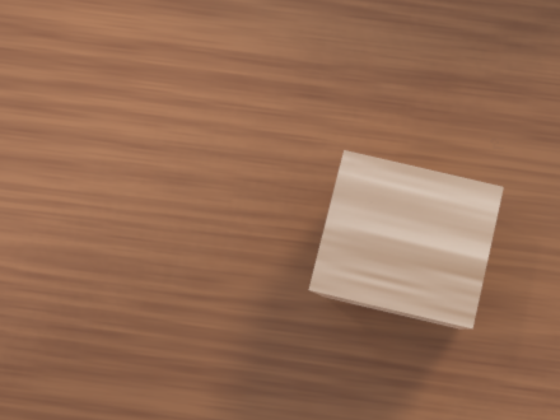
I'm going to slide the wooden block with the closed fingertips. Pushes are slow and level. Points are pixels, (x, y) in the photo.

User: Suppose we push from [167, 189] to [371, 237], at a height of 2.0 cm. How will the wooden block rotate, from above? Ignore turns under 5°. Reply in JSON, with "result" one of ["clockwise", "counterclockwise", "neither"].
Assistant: {"result": "neither"}
